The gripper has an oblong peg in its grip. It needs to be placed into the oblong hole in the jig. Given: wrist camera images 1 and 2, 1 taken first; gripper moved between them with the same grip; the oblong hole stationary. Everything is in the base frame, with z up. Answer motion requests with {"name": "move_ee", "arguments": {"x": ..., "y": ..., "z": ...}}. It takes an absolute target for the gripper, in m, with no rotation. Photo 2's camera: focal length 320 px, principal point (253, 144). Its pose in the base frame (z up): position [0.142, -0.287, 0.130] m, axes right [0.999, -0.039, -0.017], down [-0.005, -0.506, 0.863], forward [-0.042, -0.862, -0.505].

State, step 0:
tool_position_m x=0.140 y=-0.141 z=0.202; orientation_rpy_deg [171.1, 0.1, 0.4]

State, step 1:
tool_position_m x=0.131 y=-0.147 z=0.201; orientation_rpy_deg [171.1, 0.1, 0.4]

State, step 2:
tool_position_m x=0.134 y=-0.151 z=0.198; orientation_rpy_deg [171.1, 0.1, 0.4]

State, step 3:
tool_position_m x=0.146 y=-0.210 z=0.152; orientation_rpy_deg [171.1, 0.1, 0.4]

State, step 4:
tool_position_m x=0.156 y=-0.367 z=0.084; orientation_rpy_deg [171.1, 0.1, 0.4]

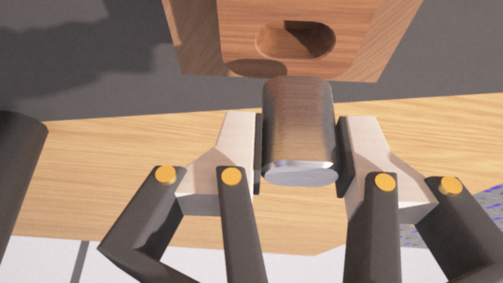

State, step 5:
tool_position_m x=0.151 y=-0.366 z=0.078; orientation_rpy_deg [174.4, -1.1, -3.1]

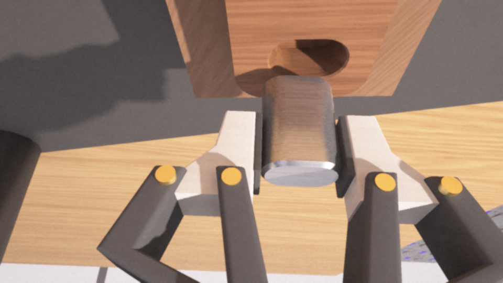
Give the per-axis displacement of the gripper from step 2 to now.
x=0.017 y=-0.215 z=-0.120
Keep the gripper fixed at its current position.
{"name": "move_ee", "arguments": {"x": 0.151, "y": -0.366, "z": 0.078}}
